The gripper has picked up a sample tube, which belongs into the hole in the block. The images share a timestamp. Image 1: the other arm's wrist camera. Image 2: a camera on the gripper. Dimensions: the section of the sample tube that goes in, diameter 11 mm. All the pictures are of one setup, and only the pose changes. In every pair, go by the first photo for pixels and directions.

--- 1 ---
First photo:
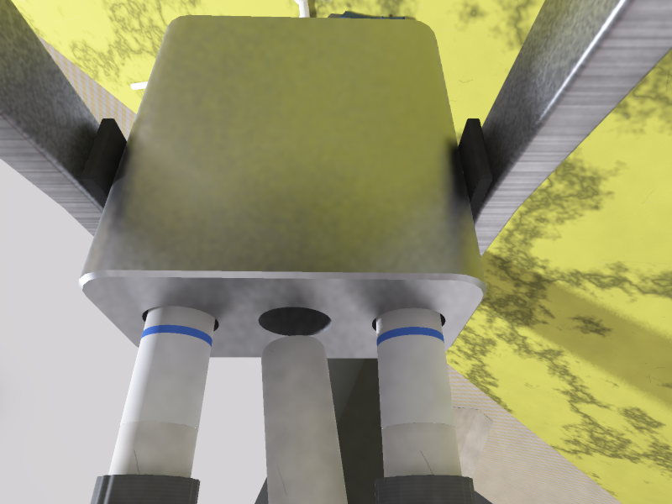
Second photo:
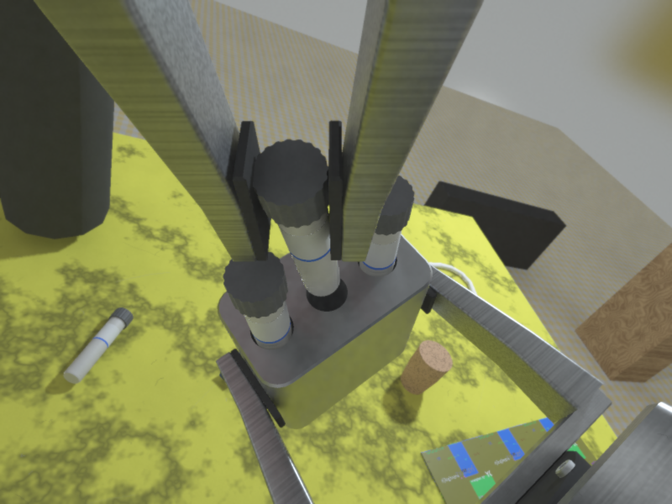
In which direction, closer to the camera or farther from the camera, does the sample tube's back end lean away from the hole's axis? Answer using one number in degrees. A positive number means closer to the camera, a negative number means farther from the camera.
+5
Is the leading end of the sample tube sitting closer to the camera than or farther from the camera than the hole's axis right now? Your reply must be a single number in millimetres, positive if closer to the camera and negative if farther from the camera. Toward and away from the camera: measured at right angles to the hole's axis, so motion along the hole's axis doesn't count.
-3
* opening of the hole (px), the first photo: (295, 322)
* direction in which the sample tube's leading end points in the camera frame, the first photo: [-0.15, -0.79, 0.59]
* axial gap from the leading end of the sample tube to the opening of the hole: 4 mm

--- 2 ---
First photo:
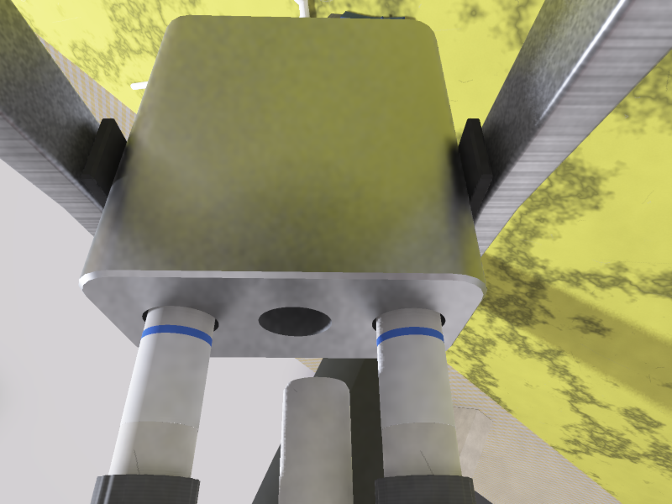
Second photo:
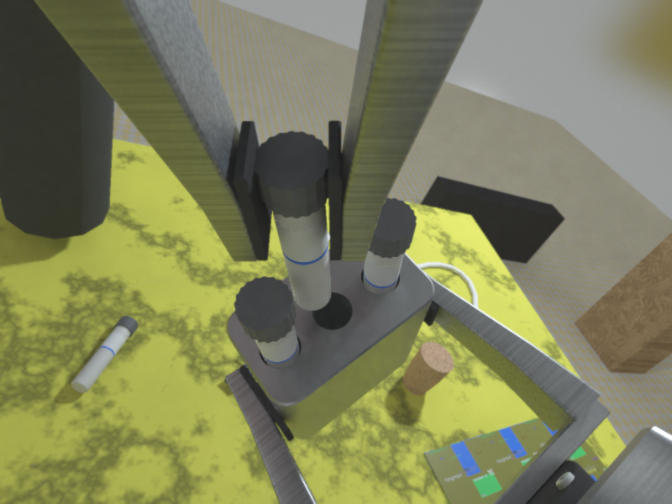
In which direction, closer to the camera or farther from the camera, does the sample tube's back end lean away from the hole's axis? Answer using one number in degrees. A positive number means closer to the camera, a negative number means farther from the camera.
0
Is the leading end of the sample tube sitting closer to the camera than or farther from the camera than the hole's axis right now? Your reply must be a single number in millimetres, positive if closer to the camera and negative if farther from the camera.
-4
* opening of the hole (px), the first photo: (295, 322)
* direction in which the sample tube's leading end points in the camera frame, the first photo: [-0.02, -0.84, 0.54]
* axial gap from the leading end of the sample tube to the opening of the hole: 9 mm

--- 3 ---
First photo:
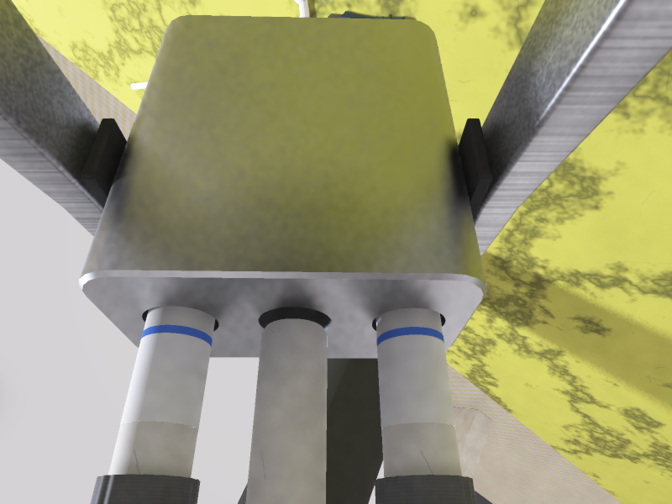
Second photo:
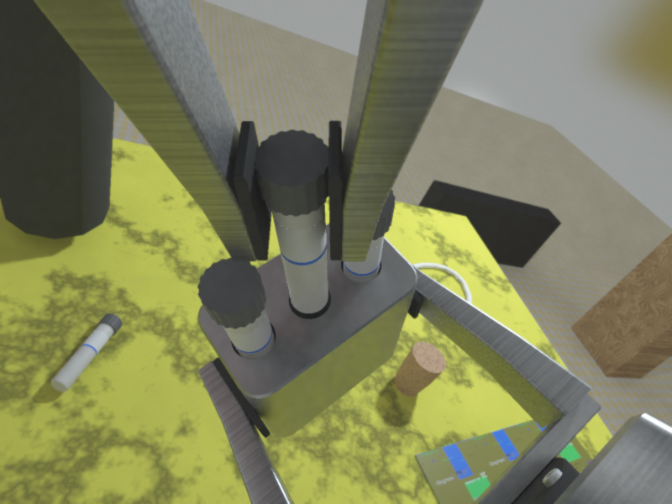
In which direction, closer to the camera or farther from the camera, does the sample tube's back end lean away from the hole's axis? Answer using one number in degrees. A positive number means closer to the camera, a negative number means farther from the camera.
0
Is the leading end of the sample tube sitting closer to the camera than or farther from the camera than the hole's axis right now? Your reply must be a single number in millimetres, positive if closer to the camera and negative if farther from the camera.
0
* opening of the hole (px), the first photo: (295, 322)
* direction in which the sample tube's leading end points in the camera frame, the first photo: [0.00, -0.85, 0.53]
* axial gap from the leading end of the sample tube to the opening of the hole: 1 mm

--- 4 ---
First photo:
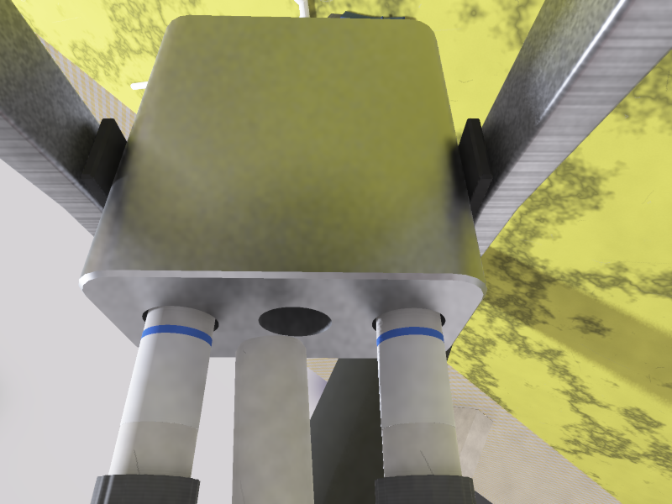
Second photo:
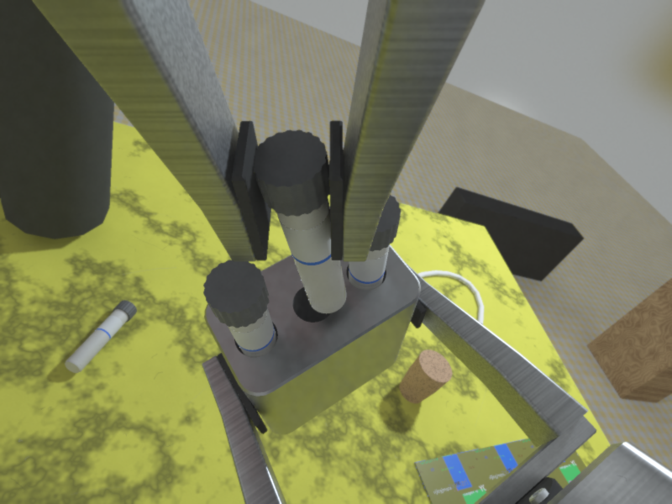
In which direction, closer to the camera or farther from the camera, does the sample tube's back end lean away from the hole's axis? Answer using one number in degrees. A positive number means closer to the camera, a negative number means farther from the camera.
-3
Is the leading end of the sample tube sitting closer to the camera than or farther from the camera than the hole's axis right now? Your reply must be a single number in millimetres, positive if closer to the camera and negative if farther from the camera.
+3
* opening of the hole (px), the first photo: (295, 322)
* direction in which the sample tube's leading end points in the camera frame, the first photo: [-0.08, -0.87, 0.48]
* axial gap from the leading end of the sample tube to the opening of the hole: 5 mm
